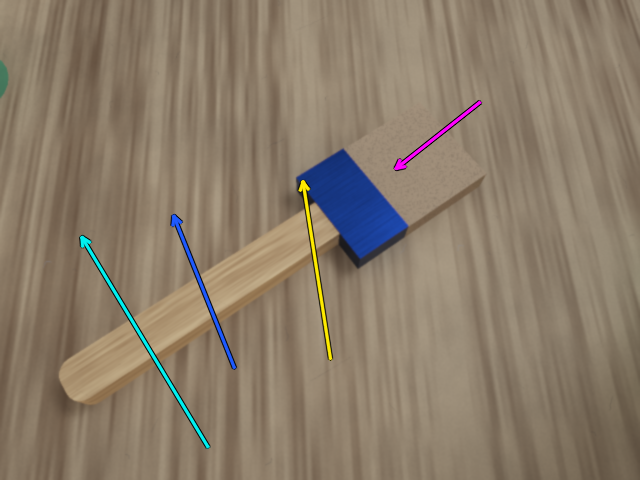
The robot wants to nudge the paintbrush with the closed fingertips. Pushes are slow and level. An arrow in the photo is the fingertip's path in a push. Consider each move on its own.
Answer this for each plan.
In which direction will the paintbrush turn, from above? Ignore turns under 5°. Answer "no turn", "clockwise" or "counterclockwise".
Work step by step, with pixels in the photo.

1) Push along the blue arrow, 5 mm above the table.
Center of mass: (317, 229)
Path: (234, 367) to (173, 216)
Looking along the push, its line passes 55 mm left of the center of mass.
Pushing on the left turns it clockwise.
Answer: clockwise

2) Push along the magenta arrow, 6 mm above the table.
Center of mass: (317, 229)
Path: (479, 102) to (396, 168)
The line of the push goes through the center of mass.
That leaves almost no lever to turn it.
Answer: no turn
